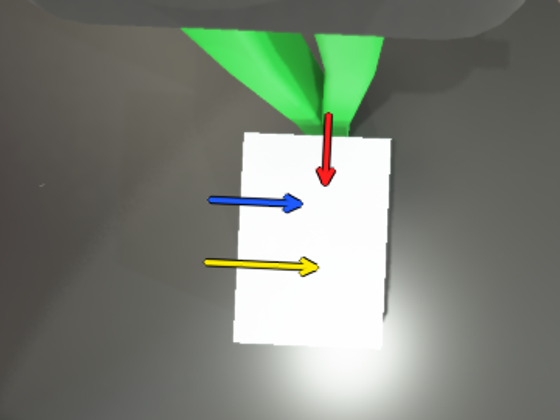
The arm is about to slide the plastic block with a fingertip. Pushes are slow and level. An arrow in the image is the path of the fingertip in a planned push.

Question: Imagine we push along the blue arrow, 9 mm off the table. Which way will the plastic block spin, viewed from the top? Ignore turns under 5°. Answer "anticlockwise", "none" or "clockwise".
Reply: clockwise

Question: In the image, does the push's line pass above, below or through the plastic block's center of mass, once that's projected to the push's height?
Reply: Above it

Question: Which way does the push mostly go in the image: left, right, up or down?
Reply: right
